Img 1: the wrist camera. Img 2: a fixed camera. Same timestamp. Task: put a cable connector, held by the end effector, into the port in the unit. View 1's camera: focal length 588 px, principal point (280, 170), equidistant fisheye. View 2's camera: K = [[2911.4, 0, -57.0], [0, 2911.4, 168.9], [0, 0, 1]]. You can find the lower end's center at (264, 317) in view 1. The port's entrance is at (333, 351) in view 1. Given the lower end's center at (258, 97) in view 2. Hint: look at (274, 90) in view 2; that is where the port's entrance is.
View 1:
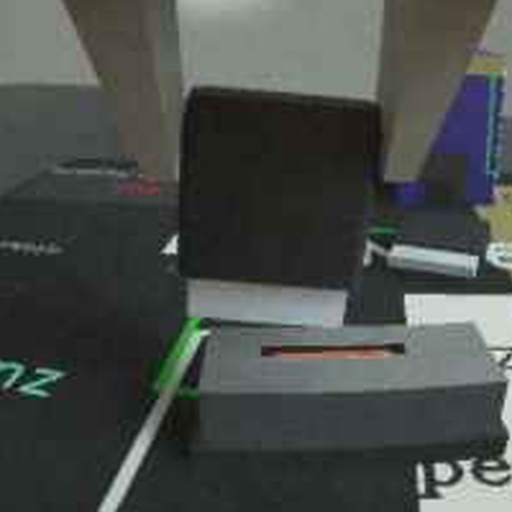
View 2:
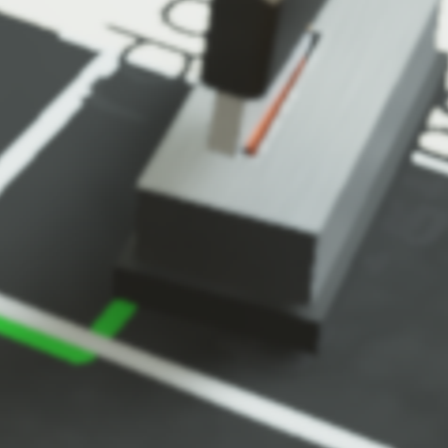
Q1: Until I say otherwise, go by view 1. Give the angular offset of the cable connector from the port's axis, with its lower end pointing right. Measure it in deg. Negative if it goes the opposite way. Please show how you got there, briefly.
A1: Lower end at (264, 317)
30 mm back along its center line: (276, 189)
If it were straight, that would be at (263, 186)
The difference has a component of 13.6 px right
At about 4.99 px/mm, that's 13.6 / 4.99 = 2.7 mm
Its tail end leans asin(2.7 / 30) = 5° that way, so its lower end points left
So: -5
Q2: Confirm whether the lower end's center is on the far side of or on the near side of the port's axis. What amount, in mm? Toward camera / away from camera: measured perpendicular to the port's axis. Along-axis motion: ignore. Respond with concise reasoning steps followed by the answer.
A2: View 1: lower end at (264, 317), port at (333, 351)
View 2: lower end at (258, 97), port at (274, 90)
Let g be the gap along the axis, d the offset away from view 1's camera, and s the offset to the right in view 1
s ≈ -15.6 mm
In view 1 it looks 6.6 mm out along the axis: 0.84 g + 0.53 d + 0.04 s = 6.6
In view 2 it looks -2.3 mm across the axis (right is positive): -0.95 d + 0.31 s = -2.3
Solving: g = 10.3 mm, d = -2.7 mm
So: 2.7 mm to the near side
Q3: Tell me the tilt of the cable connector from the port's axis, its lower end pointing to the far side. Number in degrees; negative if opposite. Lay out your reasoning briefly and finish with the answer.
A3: If it were straight, the cable connector would be seen about 61° from end-on
It's seen about 58° from end-on
Its tail end leans 61 - 58 = 3° to the near side, so its lower end points to the far side
So: 3
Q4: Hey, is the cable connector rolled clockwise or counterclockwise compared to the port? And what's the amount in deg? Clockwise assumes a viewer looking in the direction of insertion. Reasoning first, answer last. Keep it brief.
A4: Across its lower end, its midline runs from (188, 310) to (340, 323)
Matched to the port, that would run from (188, 311) to (340, 322)
So it's rolled about 1° clockwise
So: 1° clockwise
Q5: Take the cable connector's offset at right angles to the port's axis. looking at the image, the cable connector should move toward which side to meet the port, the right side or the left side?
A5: the right side
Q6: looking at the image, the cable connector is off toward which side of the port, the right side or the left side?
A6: the left side
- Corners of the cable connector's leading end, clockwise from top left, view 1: (190, 305), (339, 317), (341, 328), (187, 316)
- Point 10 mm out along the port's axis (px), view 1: (335, 313)
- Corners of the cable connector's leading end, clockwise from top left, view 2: (279, 38), (308, 47), (236, 160), (204, 150)
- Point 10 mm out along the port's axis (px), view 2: (279, 36)
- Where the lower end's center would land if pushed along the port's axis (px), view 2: (253, 152)
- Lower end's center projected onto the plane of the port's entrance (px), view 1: (265, 356)
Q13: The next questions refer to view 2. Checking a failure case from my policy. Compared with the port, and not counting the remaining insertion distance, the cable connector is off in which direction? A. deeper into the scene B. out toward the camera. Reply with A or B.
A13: B
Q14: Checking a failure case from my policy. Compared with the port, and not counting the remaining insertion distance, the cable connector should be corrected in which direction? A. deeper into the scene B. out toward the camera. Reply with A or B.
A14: A
